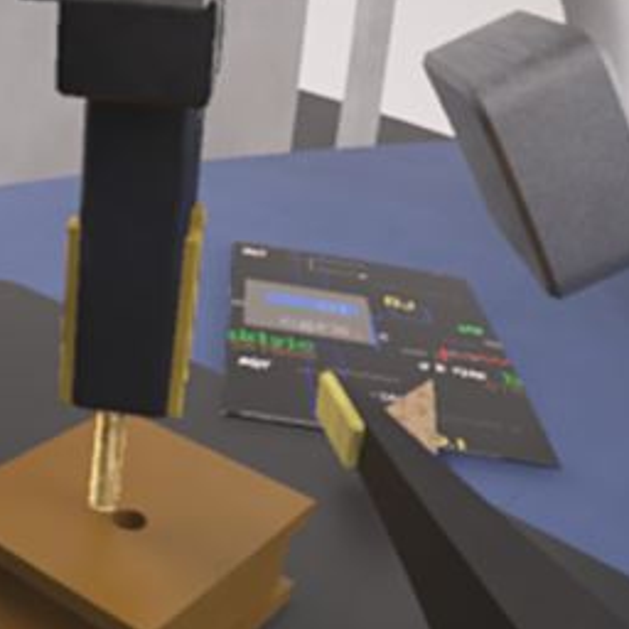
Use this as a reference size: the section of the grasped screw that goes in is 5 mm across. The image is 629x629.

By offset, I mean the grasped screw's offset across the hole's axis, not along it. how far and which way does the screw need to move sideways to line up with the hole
5 mm right
